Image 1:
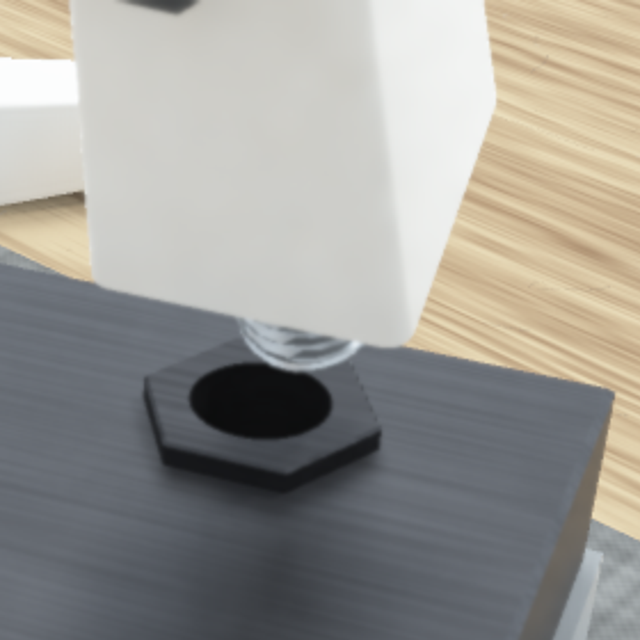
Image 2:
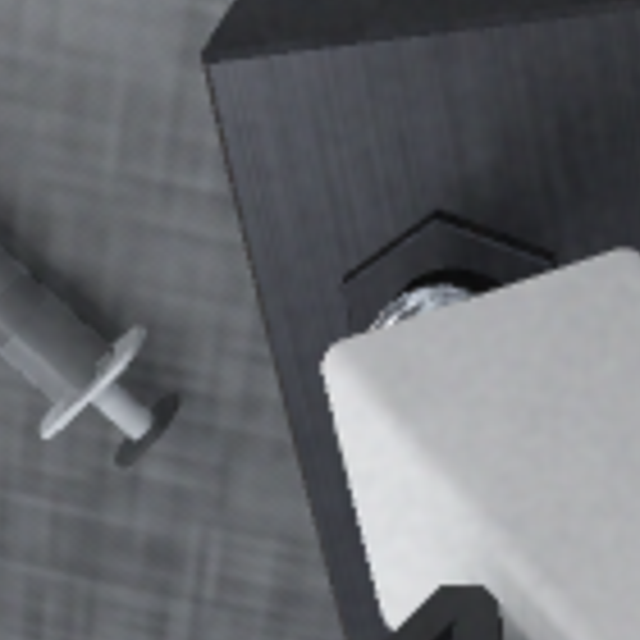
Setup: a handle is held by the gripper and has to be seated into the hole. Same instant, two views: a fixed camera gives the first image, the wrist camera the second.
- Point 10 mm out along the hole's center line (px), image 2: [448, 374]

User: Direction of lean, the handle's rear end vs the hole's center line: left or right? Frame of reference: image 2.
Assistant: Right

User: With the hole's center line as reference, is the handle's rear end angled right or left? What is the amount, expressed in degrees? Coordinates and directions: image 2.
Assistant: Right, 25°
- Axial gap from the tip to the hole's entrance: 11.5 mm

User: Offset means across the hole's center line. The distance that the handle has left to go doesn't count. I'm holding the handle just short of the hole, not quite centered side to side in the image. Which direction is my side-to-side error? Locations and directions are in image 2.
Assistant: Leftward.

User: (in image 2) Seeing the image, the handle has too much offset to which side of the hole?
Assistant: The left
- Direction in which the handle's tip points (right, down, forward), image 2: [-0.43, -0.33, 0.84]
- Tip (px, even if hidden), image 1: [307, 316]
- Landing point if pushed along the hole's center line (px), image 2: [438, 299]
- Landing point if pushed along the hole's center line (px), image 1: [300, 402]
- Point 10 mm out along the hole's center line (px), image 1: [265, 325]

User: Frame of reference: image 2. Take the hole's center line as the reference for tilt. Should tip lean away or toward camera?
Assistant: toward

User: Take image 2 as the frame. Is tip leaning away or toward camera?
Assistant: away
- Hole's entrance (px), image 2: [456, 331]
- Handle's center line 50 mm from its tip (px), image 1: [274, 6]
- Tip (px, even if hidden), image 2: [428, 348]

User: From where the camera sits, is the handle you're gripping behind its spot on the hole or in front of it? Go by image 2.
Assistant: In front
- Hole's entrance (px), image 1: [260, 400]
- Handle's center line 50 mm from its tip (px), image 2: [626, 572]
